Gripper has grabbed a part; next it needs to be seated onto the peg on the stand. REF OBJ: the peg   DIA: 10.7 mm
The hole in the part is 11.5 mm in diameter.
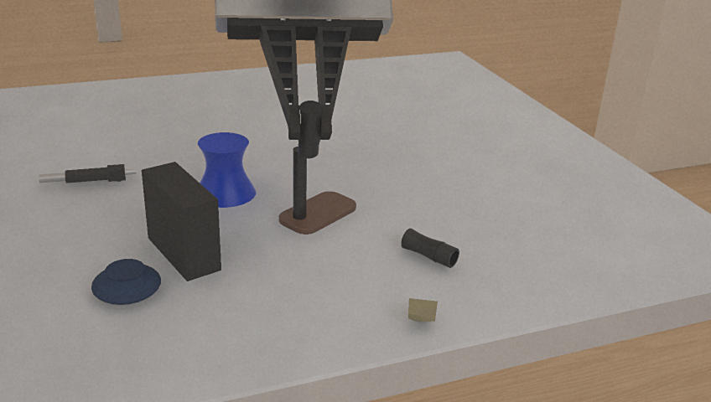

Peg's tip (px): (300, 149)
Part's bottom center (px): (308, 152)
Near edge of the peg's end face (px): (300, 152)
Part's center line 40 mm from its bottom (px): (311, 108)
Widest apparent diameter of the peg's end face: 14 px
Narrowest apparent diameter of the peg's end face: 6 px
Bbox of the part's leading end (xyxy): [297, 145, 318, 158]
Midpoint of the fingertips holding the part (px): (310, 136)
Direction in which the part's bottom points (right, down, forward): [-0.09, 0.73, 0.68]
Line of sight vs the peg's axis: 65°
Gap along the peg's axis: 2 mm
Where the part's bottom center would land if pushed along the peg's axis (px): (308, 154)
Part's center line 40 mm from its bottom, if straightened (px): (308, 101)

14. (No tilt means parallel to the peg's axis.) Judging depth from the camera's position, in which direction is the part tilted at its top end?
Toward the camera's position

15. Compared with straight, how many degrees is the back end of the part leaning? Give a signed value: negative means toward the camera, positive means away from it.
-15°

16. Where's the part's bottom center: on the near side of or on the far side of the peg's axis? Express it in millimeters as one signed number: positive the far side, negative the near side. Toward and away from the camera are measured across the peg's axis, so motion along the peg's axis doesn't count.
-9

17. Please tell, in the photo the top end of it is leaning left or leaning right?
right

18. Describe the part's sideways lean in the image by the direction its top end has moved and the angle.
Right, 2°
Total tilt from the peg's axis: 15°
